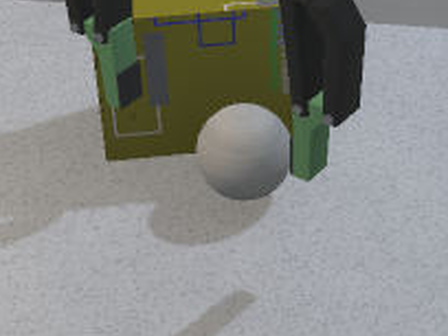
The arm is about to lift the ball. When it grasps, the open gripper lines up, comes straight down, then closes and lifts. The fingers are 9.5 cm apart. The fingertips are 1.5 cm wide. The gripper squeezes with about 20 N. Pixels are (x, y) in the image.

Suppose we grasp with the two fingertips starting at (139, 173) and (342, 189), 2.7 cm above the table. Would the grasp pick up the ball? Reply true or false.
false
